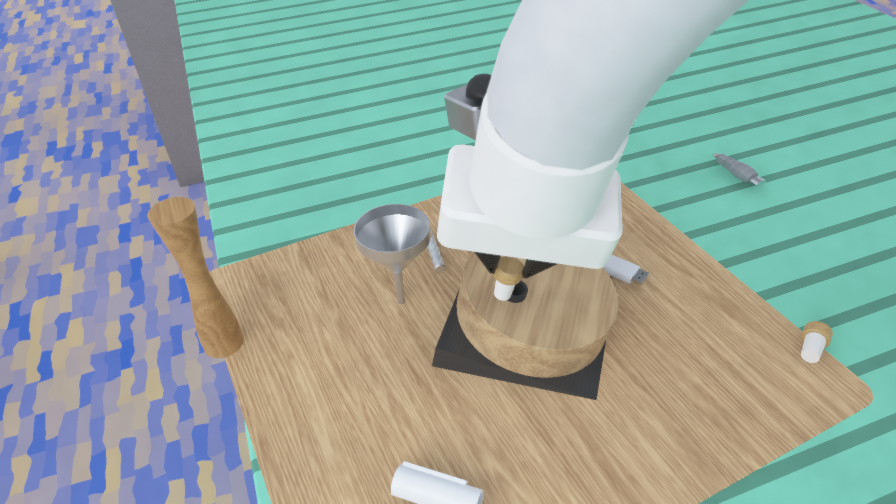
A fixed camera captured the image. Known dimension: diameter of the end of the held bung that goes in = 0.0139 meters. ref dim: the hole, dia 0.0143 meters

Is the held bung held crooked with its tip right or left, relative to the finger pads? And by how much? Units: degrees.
1° left

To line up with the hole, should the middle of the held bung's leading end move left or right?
right

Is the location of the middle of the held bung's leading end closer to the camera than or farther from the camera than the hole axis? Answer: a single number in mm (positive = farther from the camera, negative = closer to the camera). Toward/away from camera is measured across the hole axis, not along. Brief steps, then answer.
Tip at (502, 294), hole at (515, 287)
Gap along the axis ≈ 3.1 mm
Pushed straight in, it lands at (501, 297)
Its miss has a component of 12.7 px closer to the camera
Scale that way ≈ 1.01 px/mm
Offset = 12.7 / 1.01 = 12.6 mm
=> -12.6

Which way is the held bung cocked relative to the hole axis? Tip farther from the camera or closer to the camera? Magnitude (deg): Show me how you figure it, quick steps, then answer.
Tip at (502, 294)
20 mm back along its center line: (507, 274)
If it were straight, that would be at (508, 274)
The difference has a component of 0.1 px farther from the camera
At about 1.02 px/mm, that's 0.1 / 1.02 = 0.1 mm
Its tail end leans asin(0.1 / 20) = 0° that way
=> 0°

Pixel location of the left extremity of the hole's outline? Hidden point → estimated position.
(505, 285)

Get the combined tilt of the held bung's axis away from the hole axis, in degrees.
1
